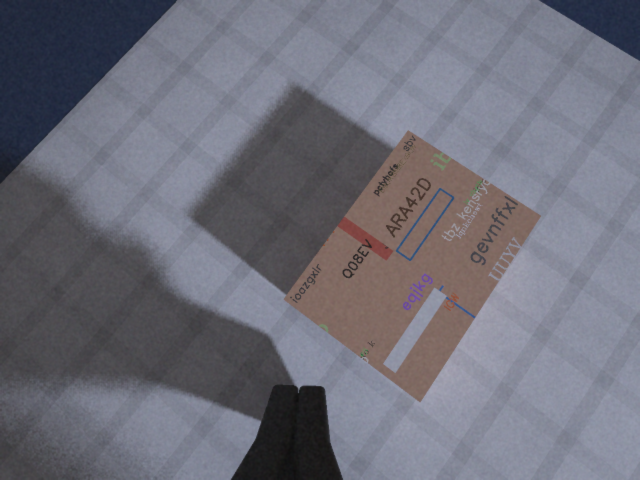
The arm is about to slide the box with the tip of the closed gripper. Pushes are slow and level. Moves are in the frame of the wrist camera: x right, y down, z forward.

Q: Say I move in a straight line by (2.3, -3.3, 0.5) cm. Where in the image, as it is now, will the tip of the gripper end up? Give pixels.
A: (360, 314)

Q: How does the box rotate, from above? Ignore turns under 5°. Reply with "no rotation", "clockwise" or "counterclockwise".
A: no rotation

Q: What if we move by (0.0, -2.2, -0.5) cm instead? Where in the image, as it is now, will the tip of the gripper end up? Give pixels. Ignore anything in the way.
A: (298, 352)
